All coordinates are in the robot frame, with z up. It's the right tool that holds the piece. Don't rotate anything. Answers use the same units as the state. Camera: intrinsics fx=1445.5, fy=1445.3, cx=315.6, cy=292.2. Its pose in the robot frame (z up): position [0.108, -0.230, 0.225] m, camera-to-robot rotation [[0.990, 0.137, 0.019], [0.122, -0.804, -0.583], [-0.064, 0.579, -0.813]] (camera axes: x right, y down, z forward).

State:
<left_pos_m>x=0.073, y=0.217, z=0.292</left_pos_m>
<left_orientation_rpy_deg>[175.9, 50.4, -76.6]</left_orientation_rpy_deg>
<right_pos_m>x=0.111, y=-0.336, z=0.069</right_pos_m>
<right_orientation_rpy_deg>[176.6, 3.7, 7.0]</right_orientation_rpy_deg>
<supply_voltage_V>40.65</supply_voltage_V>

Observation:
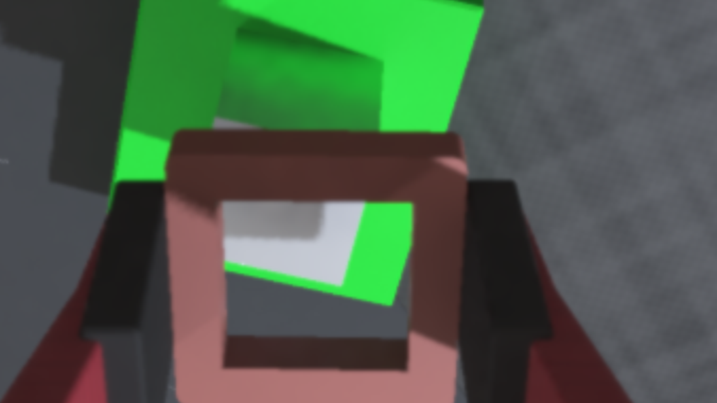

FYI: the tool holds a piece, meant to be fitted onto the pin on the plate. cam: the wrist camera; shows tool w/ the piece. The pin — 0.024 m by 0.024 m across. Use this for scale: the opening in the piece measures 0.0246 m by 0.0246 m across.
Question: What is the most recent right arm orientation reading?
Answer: [176.6, 3.7, 7.0]
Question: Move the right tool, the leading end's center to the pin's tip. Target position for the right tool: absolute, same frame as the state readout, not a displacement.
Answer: x=0.105, y=-0.343, z=0.047
